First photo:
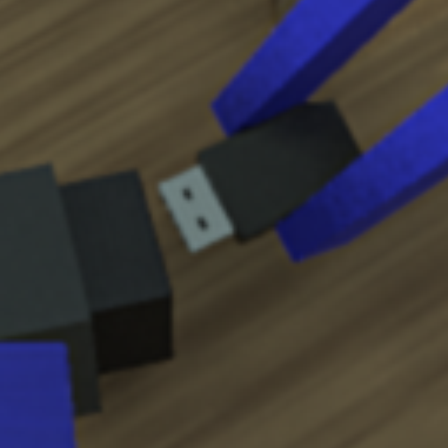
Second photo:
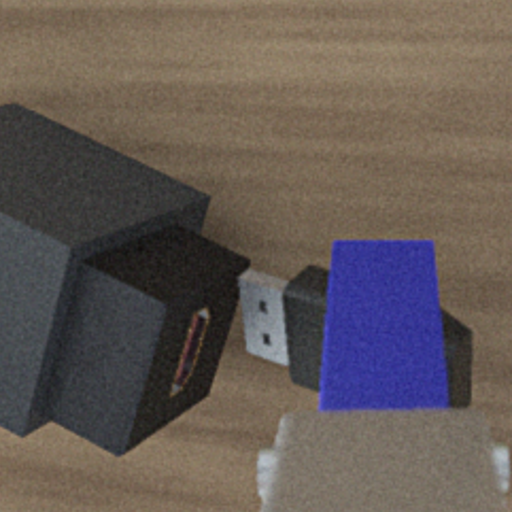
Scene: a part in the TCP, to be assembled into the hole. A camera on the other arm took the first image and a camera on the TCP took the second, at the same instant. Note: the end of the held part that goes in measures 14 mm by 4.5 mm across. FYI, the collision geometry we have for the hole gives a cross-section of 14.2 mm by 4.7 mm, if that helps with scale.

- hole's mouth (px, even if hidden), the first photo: (155, 260)
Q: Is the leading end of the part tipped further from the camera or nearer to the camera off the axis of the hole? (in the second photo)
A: further
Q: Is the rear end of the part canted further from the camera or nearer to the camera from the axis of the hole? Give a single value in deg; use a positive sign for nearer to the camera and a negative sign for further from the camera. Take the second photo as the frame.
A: 12
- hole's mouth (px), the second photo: (191, 350)
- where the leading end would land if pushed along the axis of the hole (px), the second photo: (219, 291)
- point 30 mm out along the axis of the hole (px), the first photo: (316, 225)
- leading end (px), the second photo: (250, 307)
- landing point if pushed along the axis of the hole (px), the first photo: (144, 227)
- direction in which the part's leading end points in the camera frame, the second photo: [-0.89, -0.26, 0.37]
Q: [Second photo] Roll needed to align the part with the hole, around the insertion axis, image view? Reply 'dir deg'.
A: cw 19
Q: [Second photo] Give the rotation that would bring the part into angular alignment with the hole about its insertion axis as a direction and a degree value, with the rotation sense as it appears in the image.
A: clockwise 19 deg
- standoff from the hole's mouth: 5.7 mm
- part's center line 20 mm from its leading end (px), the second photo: (362, 345)
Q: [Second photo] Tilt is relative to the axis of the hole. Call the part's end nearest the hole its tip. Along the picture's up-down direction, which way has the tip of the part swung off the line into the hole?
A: Downward
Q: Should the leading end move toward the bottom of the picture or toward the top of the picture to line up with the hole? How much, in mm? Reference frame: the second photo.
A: 9.9 mm down
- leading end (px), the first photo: (173, 221)
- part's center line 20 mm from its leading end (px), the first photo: (270, 174)
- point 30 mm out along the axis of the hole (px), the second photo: (361, 437)
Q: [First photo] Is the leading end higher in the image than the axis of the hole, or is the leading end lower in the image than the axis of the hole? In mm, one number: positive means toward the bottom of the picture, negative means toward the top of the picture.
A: -6.3
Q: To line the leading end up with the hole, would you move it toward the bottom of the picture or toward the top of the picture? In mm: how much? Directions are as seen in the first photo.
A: 6.3 mm down
